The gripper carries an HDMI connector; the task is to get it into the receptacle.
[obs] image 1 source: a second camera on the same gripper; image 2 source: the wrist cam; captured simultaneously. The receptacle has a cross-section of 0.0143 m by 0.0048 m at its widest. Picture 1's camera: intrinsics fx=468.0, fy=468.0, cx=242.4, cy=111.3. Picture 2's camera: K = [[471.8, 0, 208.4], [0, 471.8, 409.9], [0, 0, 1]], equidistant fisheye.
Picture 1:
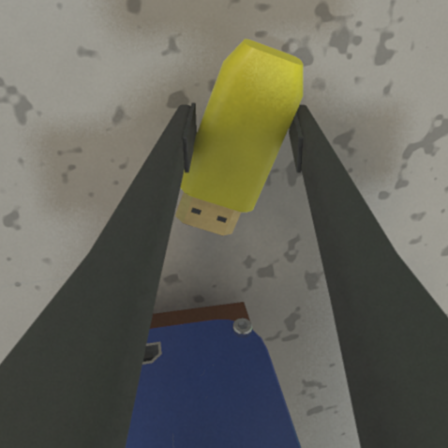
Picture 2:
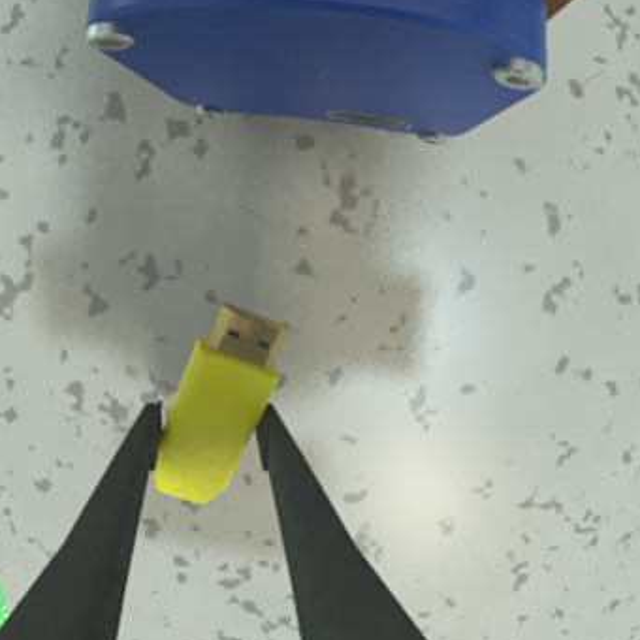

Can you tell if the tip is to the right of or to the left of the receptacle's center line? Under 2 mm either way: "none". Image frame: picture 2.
left
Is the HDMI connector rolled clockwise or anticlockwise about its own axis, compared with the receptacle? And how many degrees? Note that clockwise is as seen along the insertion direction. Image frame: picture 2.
clockwise, 14°
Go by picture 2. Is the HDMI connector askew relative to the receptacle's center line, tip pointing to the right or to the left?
right
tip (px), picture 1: [203, 224]
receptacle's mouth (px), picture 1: [131, 356]
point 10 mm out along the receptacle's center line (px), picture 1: [130, 327]
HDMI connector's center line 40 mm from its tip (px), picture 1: [266, 69]
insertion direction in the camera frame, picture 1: [-0.08, 0.92, 0.39]
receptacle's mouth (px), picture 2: [369, 118]
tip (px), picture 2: [256, 316]
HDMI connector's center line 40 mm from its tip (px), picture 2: [187, 475]
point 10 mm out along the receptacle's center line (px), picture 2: [365, 169]
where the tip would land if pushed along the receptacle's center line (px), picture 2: [276, 106]
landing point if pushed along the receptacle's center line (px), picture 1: [196, 350]
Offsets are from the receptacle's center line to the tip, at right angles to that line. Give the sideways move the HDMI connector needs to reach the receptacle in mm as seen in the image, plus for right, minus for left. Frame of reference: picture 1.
-17.2 mm
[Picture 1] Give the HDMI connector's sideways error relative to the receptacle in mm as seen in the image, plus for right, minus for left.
+17.2 mm
